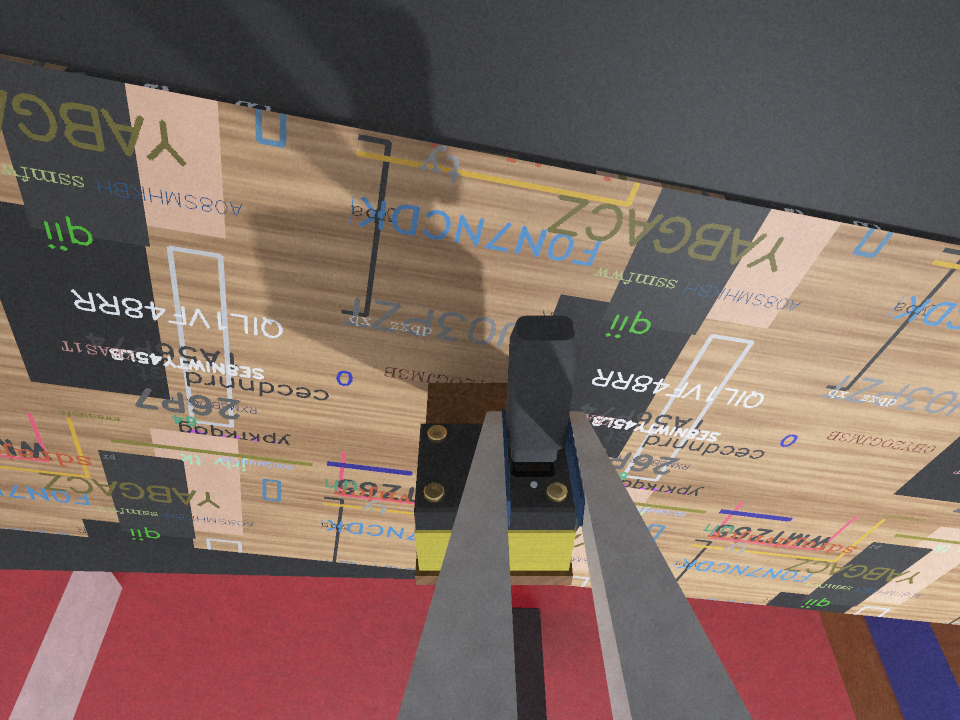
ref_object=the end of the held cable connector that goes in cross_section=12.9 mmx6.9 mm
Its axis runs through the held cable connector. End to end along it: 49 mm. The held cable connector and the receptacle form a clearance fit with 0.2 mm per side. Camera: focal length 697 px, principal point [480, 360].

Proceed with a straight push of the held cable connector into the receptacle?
Yes. It's lined up and straight, so push it straight in.
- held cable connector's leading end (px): [533, 452]
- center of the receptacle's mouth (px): [532, 466]
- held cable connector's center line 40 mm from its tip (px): [542, 354]
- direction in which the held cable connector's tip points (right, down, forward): [0.00, 0.70, 0.72]
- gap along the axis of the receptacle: 7 mm
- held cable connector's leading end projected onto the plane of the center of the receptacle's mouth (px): [532, 466]
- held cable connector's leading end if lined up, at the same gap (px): [534, 452]
